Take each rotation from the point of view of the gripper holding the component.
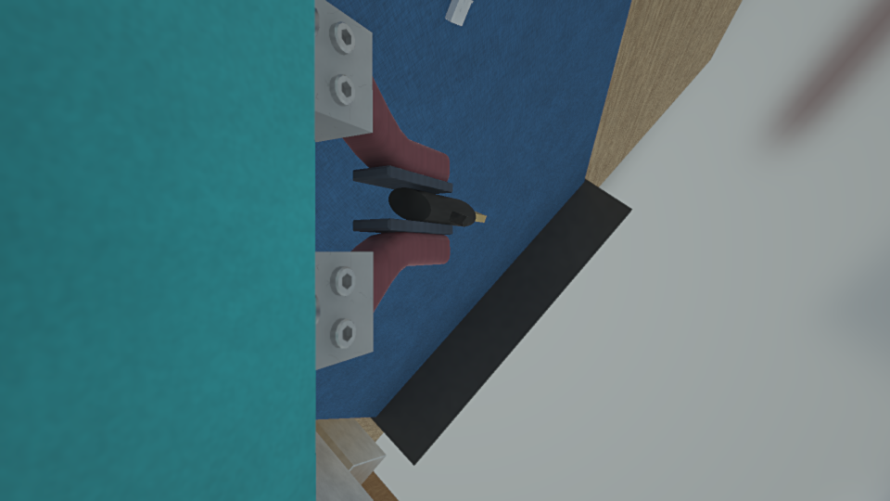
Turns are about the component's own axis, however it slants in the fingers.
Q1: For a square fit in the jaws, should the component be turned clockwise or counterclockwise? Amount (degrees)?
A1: 22° counterclockwise
